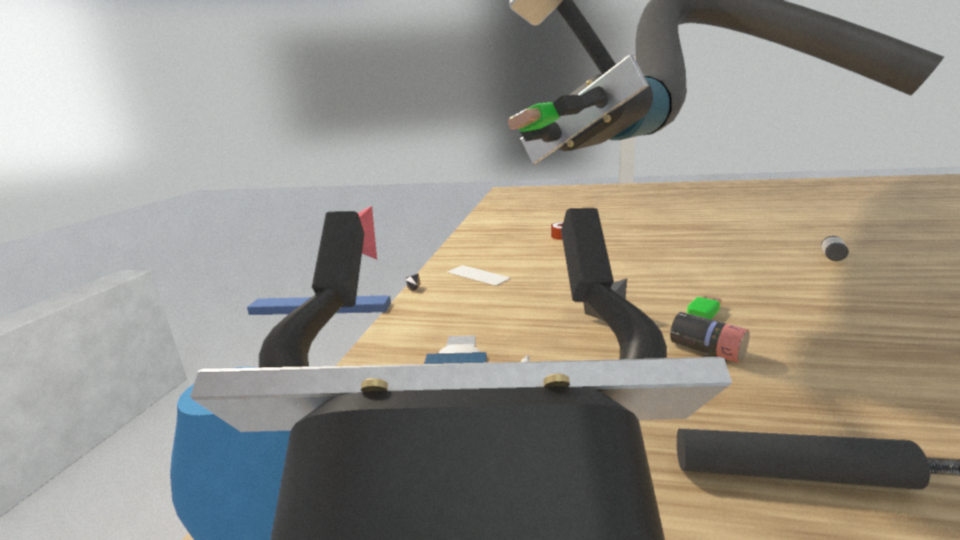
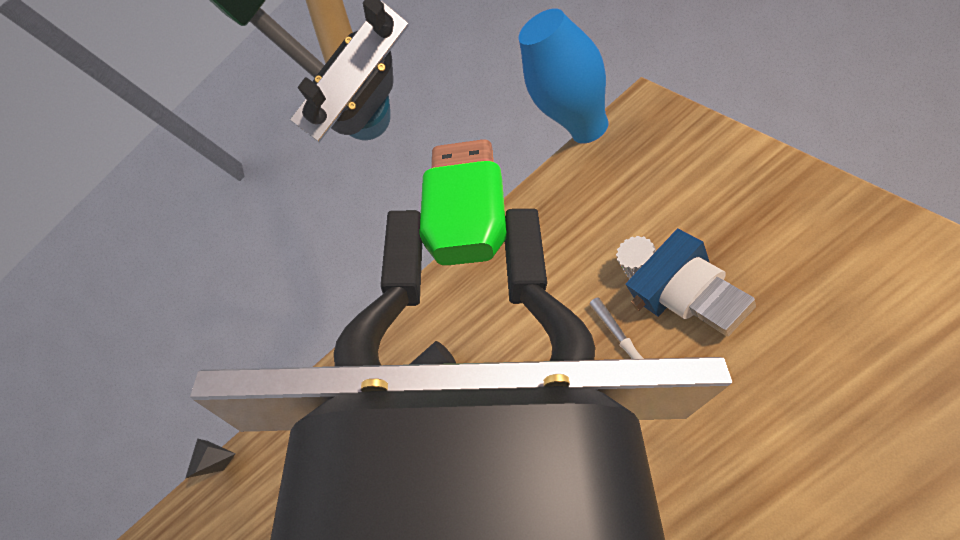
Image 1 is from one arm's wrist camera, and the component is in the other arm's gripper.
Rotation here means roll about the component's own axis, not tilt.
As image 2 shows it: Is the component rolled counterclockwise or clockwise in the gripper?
Counterclockwise
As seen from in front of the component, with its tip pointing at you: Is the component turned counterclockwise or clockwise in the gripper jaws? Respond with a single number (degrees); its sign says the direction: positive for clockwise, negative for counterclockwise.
10
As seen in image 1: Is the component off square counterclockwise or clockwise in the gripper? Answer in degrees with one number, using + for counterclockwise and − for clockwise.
-10
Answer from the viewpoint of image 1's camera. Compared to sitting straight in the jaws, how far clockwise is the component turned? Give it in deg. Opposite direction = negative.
10
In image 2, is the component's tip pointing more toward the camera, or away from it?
Away
